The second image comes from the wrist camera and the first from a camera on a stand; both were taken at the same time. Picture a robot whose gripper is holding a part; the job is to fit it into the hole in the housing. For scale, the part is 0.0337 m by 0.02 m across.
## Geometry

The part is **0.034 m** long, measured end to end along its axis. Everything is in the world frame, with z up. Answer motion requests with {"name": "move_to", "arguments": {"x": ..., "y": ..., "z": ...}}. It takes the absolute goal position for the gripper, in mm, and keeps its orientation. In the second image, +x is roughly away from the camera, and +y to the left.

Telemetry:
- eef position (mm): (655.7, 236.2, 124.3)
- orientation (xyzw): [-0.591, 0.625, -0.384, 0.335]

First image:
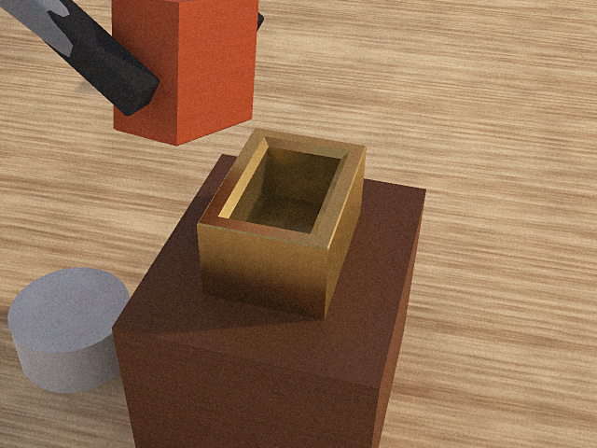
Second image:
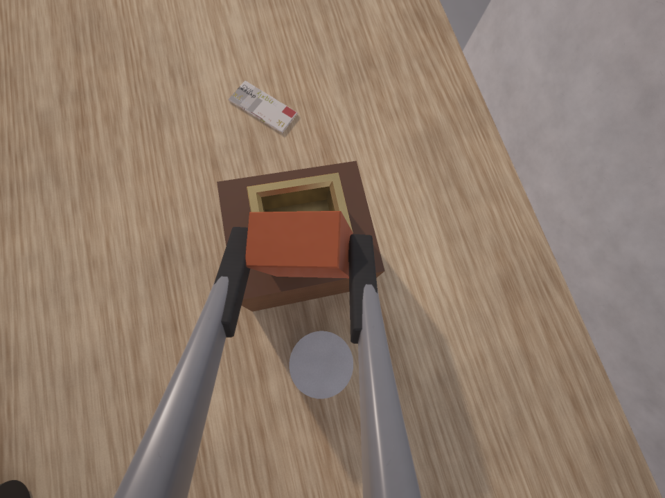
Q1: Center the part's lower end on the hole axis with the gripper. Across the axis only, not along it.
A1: {"name": "move_to", "arguments": {"x": 682.7, "y": 242.8, "z": 124.3}}
